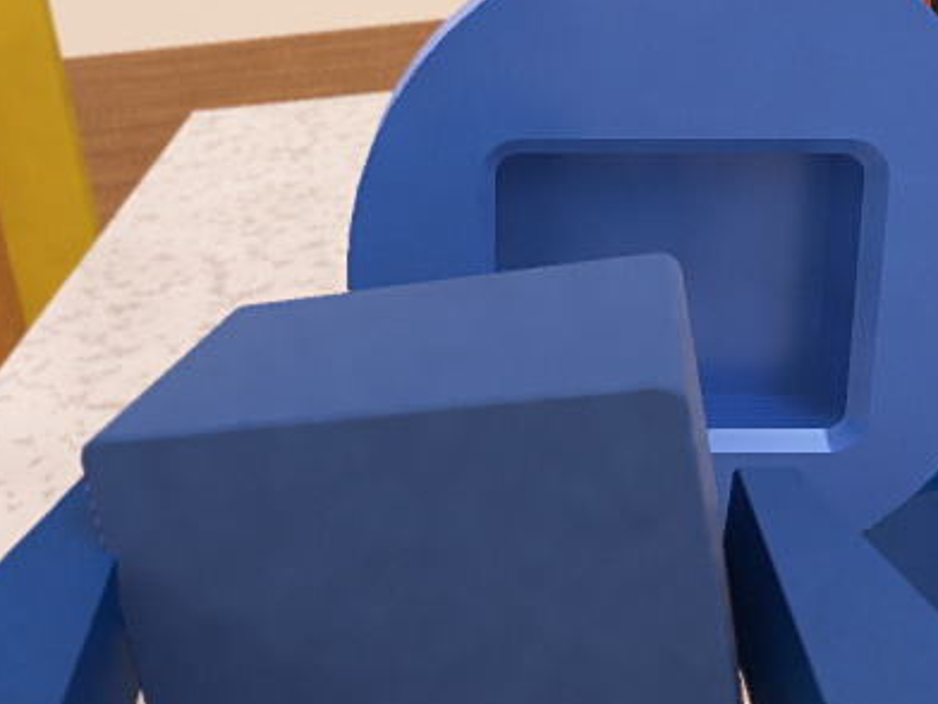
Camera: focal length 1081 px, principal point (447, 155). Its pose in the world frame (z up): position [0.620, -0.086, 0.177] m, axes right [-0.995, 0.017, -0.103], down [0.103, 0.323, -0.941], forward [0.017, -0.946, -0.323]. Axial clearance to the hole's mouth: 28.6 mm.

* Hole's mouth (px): (678, 300)
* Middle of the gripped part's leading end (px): (475, 449)
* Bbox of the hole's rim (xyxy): [493, 157, 873, 437]
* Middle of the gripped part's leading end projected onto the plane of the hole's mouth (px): (468, 331)
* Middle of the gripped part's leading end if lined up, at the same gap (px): (748, 410)
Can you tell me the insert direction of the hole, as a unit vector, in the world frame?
[0.00, -0.99, -0.13]
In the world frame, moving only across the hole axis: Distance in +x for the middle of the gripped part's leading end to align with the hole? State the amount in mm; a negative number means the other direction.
-23.8
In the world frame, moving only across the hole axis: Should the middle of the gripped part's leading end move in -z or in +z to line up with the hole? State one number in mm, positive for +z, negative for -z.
1.1
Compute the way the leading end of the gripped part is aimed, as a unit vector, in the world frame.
[-0.19, -0.97, -0.14]
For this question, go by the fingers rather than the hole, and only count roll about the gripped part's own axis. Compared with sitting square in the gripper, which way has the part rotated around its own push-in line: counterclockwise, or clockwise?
It has rotated counterclockwise, by 11 degrees.
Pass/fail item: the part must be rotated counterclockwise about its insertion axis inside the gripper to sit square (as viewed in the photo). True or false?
False
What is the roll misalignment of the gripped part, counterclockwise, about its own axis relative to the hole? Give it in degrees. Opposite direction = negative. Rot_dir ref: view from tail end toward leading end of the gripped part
11
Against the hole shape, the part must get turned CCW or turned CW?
CW
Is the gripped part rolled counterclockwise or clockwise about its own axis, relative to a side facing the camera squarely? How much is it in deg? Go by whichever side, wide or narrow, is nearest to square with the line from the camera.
29° counterclockwise
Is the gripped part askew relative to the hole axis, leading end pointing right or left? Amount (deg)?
11° right
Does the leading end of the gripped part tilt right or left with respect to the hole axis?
Right
